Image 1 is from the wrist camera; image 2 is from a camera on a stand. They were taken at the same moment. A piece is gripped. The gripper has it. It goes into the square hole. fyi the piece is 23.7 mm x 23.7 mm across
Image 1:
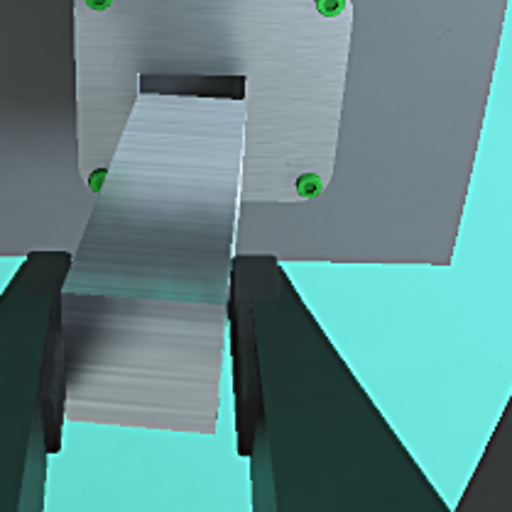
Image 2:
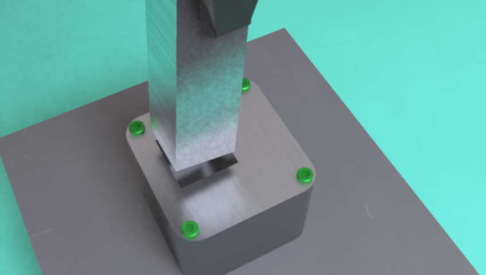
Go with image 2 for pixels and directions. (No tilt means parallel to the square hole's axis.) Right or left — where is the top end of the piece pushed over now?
It is pushed over to the right.
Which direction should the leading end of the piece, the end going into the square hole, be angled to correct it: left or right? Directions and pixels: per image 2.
right
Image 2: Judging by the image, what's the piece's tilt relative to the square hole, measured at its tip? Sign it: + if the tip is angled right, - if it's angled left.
-6°
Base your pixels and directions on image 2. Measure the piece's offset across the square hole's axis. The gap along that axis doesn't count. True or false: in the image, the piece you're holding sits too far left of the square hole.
True
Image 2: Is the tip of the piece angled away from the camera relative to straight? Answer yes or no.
no
